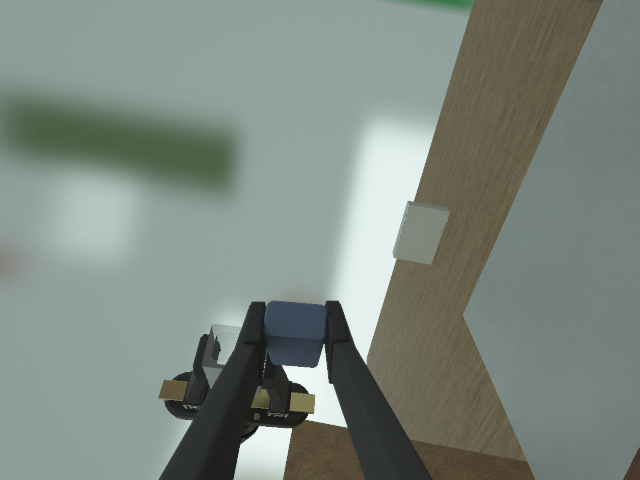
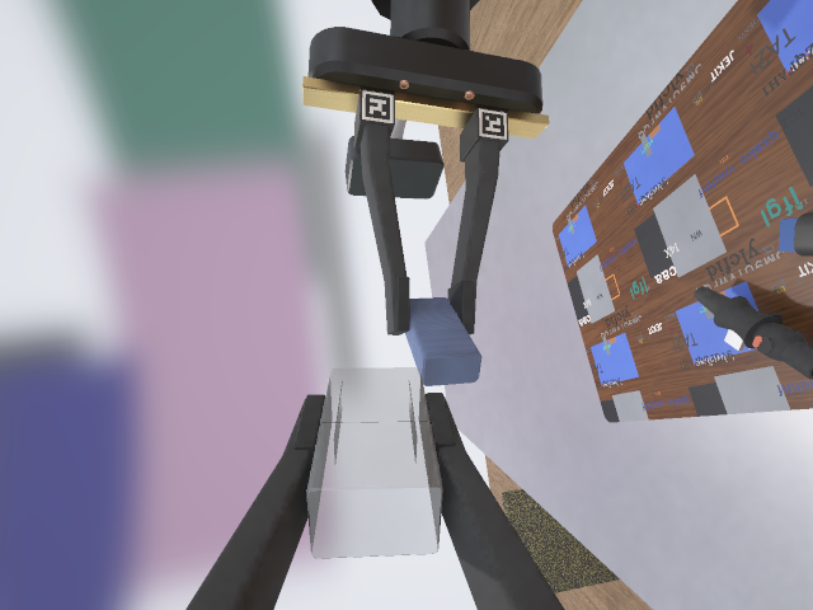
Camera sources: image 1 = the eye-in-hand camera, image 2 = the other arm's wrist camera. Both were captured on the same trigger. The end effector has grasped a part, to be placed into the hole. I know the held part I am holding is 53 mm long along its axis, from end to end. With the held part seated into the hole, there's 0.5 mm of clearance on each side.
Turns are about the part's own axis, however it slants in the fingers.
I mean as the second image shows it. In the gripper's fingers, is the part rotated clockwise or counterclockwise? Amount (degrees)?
Counterclockwise, 6°
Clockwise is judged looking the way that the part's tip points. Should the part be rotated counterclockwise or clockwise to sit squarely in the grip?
Counterclockwise
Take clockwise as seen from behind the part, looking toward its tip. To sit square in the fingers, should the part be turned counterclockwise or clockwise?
Counterclockwise
